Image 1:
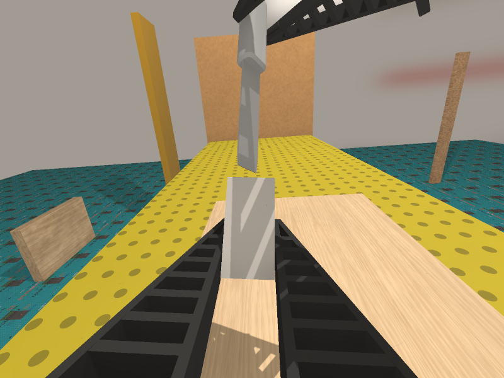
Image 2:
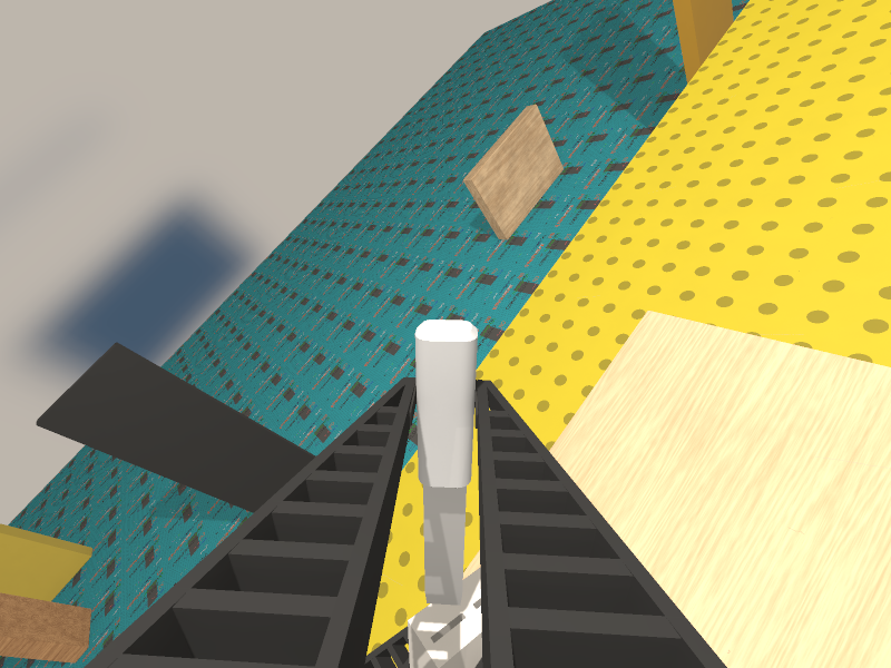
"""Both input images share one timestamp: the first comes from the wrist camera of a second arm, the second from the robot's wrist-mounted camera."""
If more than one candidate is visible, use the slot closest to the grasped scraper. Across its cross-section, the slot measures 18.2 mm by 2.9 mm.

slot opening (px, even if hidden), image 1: (254,185)
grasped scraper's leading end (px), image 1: (247,169)
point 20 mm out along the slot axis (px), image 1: (255,153)
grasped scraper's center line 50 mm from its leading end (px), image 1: (250,97)
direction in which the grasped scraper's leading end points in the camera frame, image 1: [-0.03, 0.95, -0.30]
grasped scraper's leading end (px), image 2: (443,603)
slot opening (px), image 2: (448,627)
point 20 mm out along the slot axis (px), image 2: (449,598)
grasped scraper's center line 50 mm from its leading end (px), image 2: (444,523)
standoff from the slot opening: 10 mm
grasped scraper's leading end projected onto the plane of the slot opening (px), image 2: (443,617)
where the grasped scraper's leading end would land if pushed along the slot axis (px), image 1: (246,185)

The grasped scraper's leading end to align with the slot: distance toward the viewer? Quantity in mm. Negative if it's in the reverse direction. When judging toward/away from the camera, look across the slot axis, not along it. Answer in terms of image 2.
4

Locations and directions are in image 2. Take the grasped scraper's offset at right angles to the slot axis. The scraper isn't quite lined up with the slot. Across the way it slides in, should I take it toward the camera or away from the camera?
toward

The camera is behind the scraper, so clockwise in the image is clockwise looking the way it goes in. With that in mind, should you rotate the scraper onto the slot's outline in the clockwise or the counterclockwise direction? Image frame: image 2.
Rotate it in the counterclockwise direction.

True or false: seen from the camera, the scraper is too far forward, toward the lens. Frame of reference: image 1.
False

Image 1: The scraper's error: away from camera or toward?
Away from the camera.
